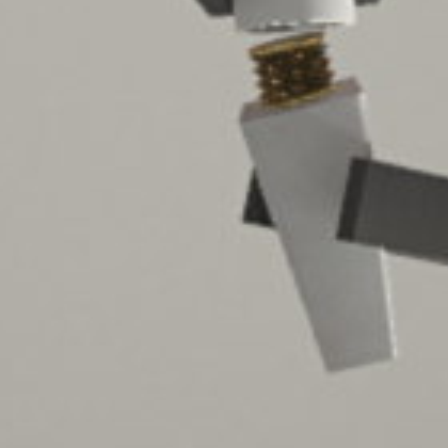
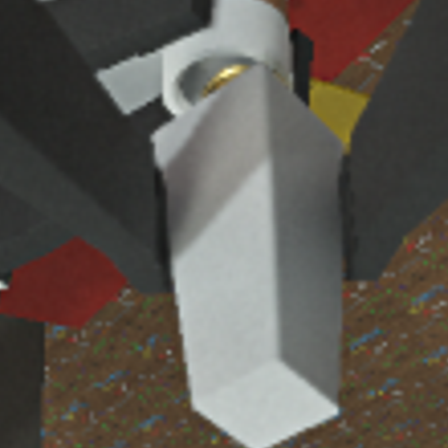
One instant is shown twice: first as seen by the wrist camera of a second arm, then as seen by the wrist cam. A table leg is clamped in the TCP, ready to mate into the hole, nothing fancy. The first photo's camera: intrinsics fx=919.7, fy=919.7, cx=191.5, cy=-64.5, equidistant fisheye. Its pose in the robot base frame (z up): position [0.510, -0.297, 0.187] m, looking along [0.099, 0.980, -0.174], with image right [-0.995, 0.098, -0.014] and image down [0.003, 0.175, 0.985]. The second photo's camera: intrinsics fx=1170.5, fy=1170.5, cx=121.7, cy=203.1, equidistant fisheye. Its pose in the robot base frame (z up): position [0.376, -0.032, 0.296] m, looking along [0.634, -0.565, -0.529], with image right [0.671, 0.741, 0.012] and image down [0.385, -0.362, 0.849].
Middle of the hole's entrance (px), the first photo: (294, 27)
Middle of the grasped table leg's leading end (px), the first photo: (285, 40)
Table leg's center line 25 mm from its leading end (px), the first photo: (315, 164)
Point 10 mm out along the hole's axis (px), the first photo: (298, 80)
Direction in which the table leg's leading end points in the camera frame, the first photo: [-0.24, -0.97, 0.04]
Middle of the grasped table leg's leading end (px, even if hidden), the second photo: (246, 100)
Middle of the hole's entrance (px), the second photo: (227, 91)
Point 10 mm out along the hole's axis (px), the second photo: (228, 137)
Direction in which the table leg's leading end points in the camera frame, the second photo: [0.04, -0.67, 0.74]
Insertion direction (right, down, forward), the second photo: [0.04, -0.82, 0.57]
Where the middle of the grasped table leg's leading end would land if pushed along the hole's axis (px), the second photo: (246, 91)
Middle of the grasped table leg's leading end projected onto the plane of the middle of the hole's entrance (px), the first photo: (284, 29)

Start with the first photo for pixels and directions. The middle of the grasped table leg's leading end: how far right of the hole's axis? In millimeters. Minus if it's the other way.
-2.0

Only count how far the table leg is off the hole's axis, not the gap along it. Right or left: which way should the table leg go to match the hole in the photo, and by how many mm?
Right, 2.0 mm

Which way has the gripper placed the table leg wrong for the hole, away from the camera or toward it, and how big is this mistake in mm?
Away from the camera, 2.6 mm.

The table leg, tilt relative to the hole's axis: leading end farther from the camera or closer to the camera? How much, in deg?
9° closer

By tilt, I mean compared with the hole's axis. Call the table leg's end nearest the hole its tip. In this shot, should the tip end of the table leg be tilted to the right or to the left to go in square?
It should be tilted to the right.

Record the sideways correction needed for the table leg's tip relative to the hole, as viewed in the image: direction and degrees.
Right, 9°

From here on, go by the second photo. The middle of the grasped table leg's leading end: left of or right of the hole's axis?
Right

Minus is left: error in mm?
3.2 mm
